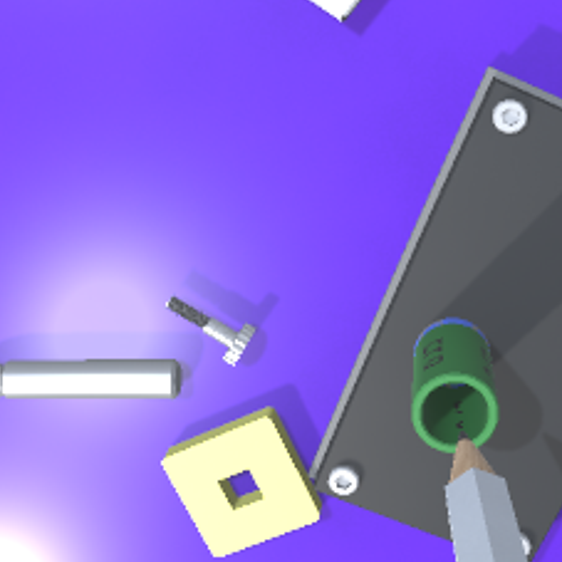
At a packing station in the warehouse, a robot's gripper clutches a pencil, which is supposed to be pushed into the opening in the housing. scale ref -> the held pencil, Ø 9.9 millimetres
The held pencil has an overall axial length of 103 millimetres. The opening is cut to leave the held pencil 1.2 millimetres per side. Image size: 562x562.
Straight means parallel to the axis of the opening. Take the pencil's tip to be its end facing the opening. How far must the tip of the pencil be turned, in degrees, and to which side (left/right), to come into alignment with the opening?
3 degrees, right
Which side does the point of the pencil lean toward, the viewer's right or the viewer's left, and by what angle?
The viewer's left, 3°
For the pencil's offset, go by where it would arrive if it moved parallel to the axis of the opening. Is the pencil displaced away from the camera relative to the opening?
No
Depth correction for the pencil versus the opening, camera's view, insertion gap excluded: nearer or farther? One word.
farther
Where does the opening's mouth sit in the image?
(455, 414)
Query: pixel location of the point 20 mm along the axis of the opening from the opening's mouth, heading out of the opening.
(457, 460)
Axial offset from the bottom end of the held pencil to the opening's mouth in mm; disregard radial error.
22 mm
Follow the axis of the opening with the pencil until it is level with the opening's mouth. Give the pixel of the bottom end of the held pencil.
(459, 385)
